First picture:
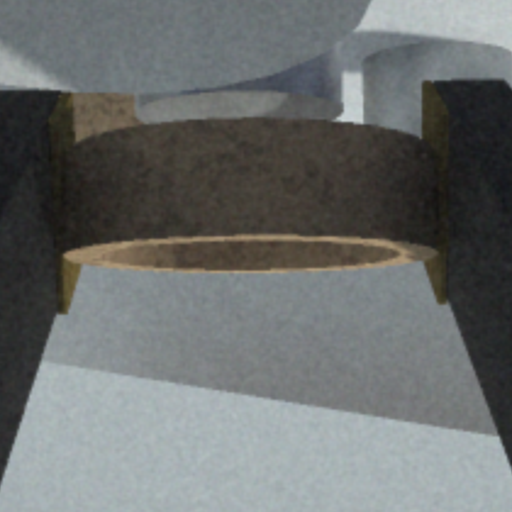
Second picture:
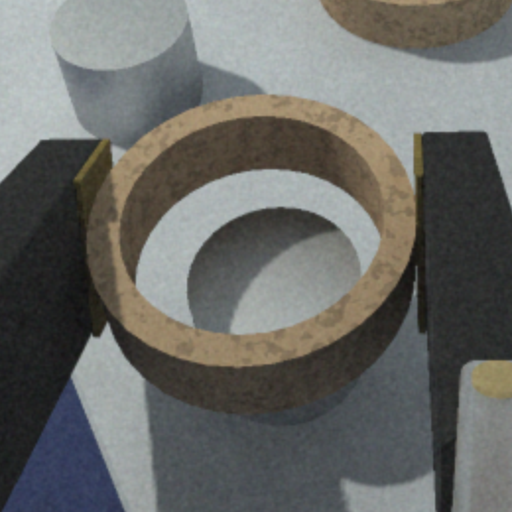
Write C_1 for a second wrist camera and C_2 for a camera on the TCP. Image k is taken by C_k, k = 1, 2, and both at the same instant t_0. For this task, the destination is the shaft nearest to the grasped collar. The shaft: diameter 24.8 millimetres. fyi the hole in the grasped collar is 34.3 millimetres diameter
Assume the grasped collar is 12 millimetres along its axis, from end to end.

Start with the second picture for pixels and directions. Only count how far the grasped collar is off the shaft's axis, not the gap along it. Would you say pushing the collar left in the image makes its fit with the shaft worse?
Yes
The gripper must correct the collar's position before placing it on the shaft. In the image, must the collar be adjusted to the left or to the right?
To the right
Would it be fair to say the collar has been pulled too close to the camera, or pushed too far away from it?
pulled
